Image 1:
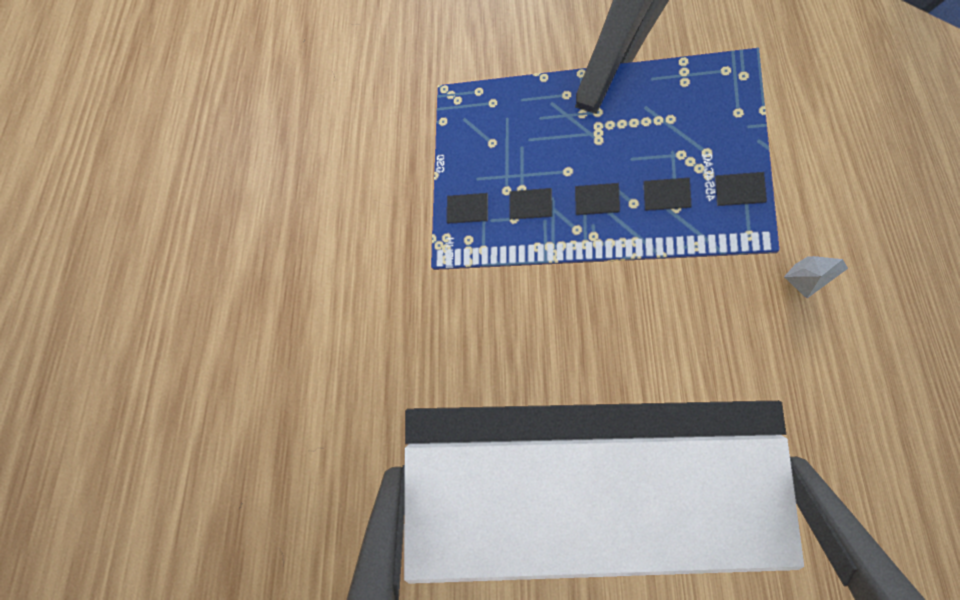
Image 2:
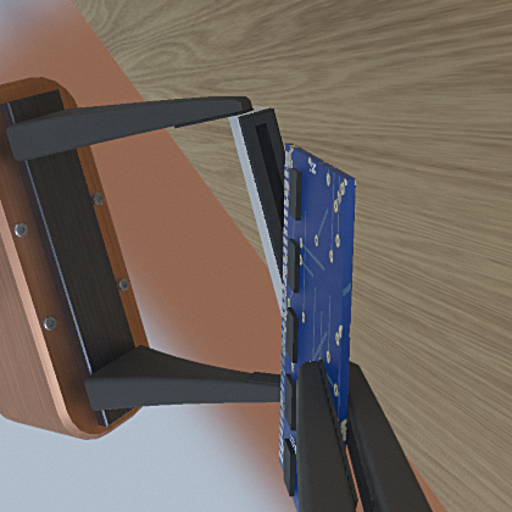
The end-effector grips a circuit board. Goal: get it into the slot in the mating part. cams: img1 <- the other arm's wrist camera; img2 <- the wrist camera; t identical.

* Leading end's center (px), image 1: (594, 261)
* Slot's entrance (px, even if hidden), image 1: (591, 405)
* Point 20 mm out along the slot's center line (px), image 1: (585, 311)
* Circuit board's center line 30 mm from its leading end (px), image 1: (591, 129)
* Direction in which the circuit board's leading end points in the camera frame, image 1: [-0.02, 0.97, -0.23]
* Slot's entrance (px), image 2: (296, 262)
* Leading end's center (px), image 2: (285, 307)
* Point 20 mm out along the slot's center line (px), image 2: (314, 283)
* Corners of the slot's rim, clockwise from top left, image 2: (255, 126), (266, 123), (336, 390), (325, 393)
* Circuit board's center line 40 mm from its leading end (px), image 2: (334, 390)
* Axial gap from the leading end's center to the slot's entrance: 28.8 mm
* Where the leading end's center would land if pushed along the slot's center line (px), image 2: (264, 273)
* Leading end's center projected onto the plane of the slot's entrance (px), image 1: (604, 402)
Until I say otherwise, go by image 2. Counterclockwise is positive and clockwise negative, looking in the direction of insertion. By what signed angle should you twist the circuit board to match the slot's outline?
+15.2°
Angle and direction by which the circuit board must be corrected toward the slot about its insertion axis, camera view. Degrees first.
15.2° counterclockwise
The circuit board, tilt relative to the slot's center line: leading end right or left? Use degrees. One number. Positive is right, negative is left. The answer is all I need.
-0.9
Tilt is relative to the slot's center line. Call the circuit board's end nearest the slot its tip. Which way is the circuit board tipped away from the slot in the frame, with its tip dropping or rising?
rising
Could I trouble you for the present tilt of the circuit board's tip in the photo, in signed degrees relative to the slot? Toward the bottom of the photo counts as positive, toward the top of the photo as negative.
-2.2°
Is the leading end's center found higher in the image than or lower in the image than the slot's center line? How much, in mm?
Lower, 2.9 mm
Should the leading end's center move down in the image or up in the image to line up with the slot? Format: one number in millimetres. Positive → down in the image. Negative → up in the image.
-2.9
